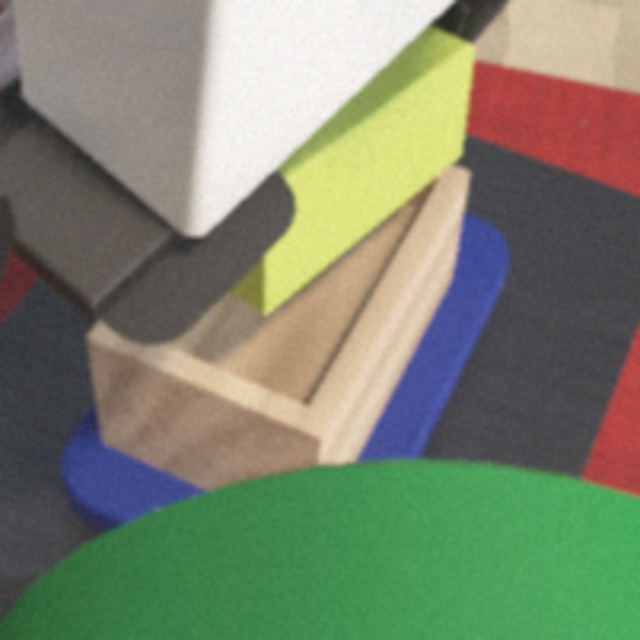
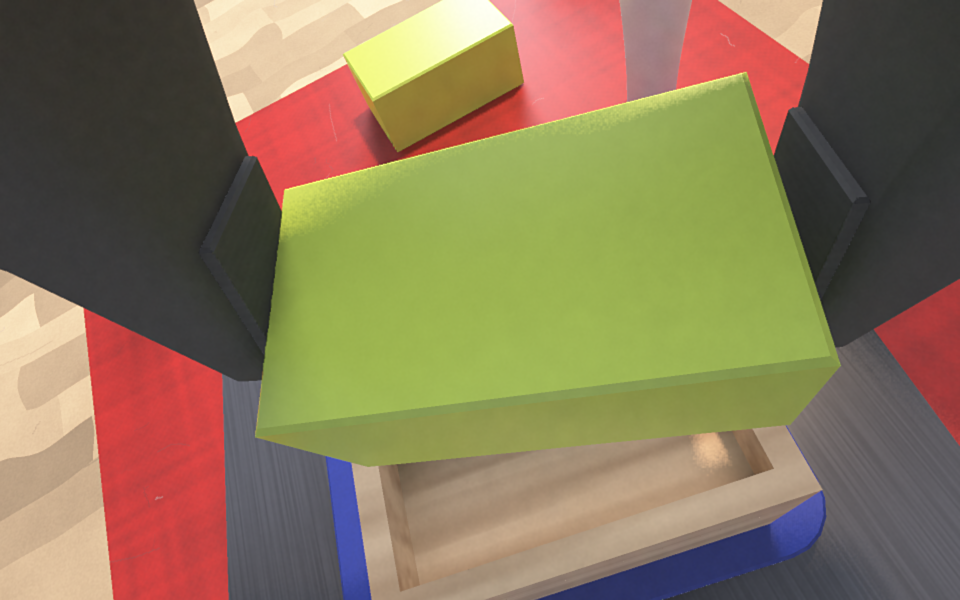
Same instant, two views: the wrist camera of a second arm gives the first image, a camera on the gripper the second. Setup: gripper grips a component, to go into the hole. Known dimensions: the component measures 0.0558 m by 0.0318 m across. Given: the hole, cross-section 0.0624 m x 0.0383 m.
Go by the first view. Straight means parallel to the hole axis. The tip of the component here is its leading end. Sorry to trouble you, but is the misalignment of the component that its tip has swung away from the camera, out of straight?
No

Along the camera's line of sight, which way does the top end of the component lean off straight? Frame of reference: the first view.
Away from the camera

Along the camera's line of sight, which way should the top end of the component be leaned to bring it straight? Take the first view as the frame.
Toward the camera

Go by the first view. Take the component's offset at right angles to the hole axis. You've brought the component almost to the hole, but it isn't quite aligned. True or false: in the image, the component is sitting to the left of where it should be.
False

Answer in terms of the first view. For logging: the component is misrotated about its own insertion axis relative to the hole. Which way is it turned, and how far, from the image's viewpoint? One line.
clockwise 14.2 degrees

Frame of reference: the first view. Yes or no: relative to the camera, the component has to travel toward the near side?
No

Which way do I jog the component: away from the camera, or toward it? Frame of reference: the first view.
away

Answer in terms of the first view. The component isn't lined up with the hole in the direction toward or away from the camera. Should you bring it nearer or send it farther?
Farther
